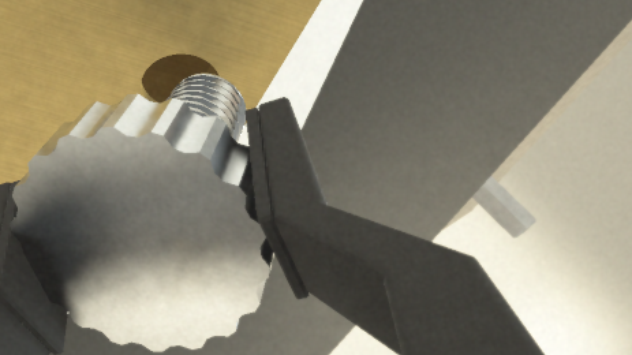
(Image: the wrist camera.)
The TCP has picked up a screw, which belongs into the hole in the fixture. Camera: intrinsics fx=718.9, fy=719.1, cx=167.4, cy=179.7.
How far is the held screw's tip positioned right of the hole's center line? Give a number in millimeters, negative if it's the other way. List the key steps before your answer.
Tip at x=208, y=108, hole at x=180, y=86
Gap along the axis ≈ 11.2 mm
Pushed straight in, it lands at x=205, y=74
Its miss has a component of 25.7 px right
Scale that way ≈ 4.78 px/mm
Offset = 25.7 / 4.78 = 5.4 mm
Final answer: 5.4
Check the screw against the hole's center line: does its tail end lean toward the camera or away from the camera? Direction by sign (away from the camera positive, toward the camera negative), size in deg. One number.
-16
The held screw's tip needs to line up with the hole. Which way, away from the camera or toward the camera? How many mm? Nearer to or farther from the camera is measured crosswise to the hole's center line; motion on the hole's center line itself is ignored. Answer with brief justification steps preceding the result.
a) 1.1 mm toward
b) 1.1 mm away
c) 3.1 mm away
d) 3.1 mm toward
Tip at x=208, y=108, hole at x=180, y=86
Gap along the axis ≈ 11.2 mm
Pushed straight in, it lands at x=205, y=74
Its miss has a component of 11.7 px toward the camera
Scale that way ≈ 3.81 px/mm
Offset = 11.7 / 3.81 = 3.1 mm
Final answer: c
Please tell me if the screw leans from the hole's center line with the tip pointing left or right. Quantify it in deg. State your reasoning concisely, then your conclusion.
Tip at x=208, y=108
30 mm back along its center line: x=167, y=185
If it were straight, that would be at x=215, y=224
The difference has a component of 45.3 px left
At about 6.06 px/mm, that's 45.3 / 6.06 = 7.5 mm
Its tail end leans asin(7.5 / 30) = 14° that way, so its tip points right
Final answer: Right, 14°
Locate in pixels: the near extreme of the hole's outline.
x=178, y=54
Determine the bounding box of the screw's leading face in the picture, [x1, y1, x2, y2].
[172, 74, 244, 141]
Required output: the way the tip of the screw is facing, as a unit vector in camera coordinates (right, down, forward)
[0.26, -0.50, 0.83]
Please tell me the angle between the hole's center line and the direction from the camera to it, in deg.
38°
